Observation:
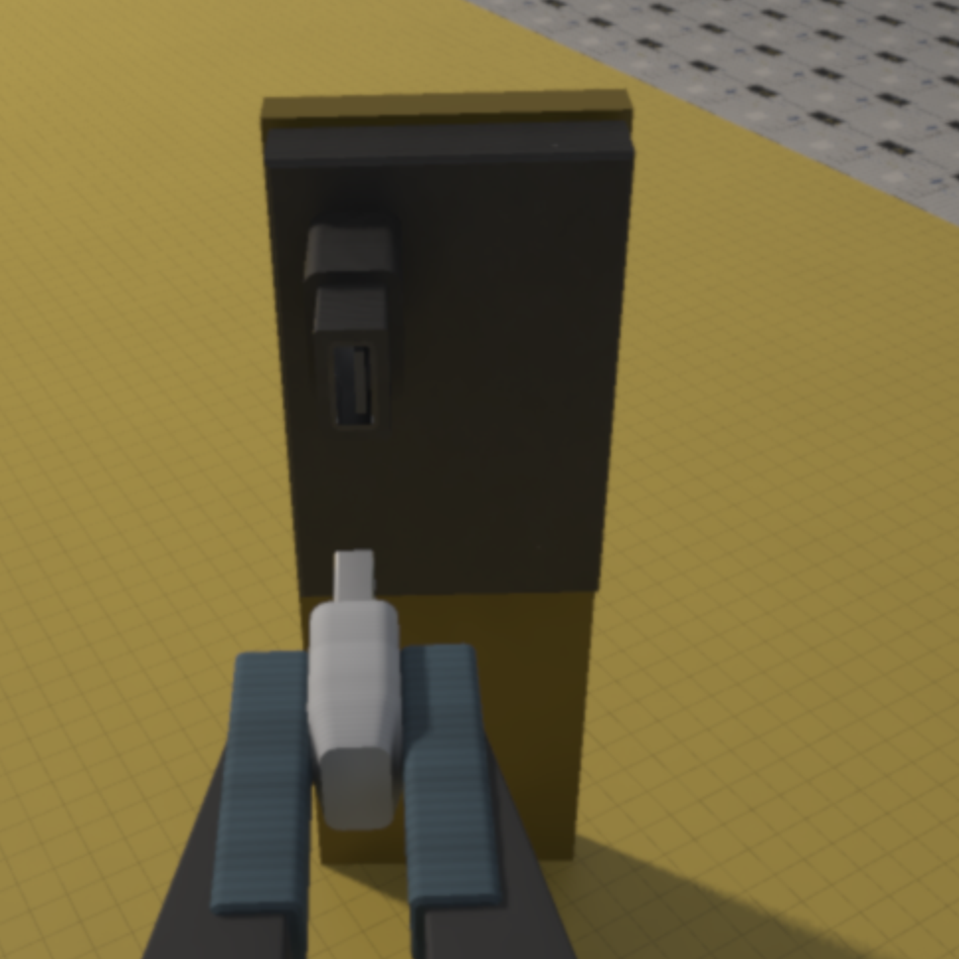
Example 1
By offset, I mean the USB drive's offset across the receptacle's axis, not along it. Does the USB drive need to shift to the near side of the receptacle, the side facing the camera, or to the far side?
near
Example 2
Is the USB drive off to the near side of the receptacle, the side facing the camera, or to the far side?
far
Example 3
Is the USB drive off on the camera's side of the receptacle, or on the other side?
the other side
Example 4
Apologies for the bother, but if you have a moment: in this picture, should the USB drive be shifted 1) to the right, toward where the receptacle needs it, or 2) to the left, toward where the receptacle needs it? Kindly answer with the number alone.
2
